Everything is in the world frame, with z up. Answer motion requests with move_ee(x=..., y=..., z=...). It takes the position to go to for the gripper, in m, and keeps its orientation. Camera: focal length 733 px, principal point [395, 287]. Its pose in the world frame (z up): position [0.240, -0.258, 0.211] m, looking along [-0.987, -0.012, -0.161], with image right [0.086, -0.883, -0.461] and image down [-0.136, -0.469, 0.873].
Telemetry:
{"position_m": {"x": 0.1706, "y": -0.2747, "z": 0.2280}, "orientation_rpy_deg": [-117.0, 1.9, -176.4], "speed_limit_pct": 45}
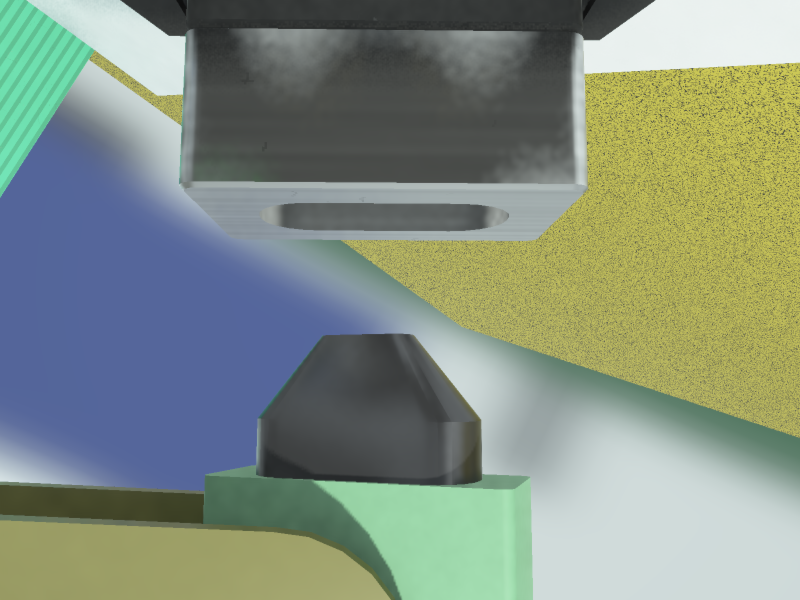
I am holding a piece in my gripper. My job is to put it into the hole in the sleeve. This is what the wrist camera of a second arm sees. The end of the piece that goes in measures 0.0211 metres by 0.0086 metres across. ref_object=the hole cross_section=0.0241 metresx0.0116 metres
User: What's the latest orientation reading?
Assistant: [-117.0, 1.9, -176.4]

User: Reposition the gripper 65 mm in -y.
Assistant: move_ee(x=0.1706, y=-0.3397, z=0.2280)
